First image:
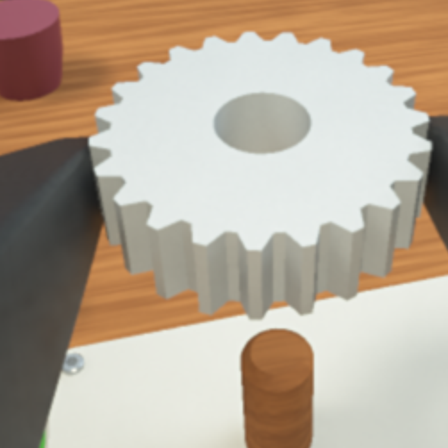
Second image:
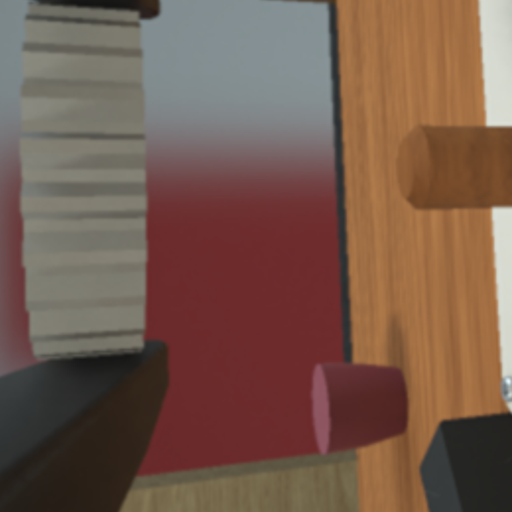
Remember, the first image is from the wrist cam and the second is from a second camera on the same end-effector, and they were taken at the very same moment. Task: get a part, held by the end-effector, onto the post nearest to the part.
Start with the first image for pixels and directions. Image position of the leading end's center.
(263, 188)

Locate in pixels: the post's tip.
(277, 351)

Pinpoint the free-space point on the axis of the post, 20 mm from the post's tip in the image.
(275, 274)

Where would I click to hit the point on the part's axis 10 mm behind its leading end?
(262, 138)

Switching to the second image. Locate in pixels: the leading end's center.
(138, 181)

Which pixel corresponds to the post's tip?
(405, 168)

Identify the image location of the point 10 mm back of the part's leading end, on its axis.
(60, 181)

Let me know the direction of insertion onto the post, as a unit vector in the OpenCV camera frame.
[0.93, -0.02, 0.36]

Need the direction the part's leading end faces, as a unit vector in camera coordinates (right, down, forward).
[0.91, -0.01, 0.40]

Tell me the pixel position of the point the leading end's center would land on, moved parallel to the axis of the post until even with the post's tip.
(406, 178)

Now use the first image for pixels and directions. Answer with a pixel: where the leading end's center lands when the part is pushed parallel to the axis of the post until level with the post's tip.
(268, 355)

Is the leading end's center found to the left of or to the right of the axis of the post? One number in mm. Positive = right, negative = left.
-1.6

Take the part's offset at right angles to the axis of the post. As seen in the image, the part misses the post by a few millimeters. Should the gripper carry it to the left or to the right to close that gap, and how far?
To the right, 1.6 mm

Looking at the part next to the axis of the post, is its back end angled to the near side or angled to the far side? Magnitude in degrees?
Near side, 3°

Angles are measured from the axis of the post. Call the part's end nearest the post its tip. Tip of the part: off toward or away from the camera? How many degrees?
Away, 3°

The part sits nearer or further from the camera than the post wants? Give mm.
Nearer, 0.8 mm.

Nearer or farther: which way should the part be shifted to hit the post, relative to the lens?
Farther

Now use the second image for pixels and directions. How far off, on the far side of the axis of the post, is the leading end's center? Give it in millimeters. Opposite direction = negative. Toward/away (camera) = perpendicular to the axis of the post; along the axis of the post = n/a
-0.7

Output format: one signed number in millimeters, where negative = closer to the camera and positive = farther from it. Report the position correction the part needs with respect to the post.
0.7

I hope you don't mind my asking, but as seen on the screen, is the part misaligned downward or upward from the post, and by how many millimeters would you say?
Downward, 1.7 mm

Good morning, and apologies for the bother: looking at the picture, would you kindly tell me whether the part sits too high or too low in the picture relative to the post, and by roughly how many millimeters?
Too low, by 1.7 mm
